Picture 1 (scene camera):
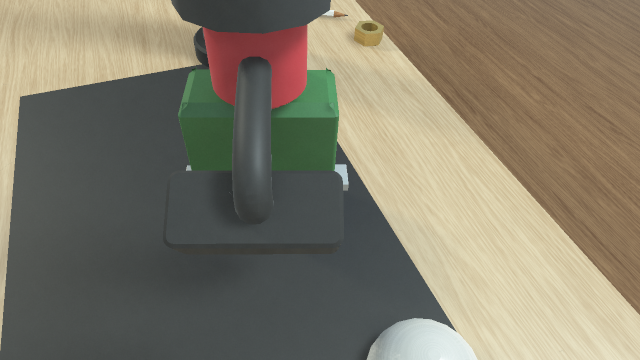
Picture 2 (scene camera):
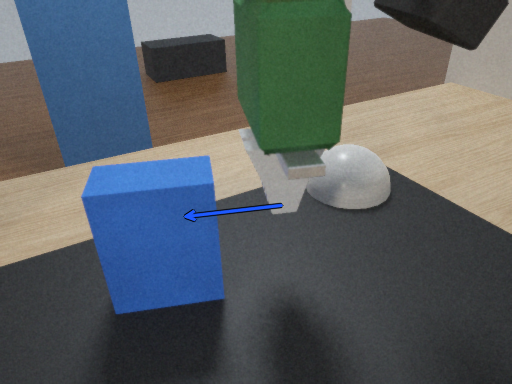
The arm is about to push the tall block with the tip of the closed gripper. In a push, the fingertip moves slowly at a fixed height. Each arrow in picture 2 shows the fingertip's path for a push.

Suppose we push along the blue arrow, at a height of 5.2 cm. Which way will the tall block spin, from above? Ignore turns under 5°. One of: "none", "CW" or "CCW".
none
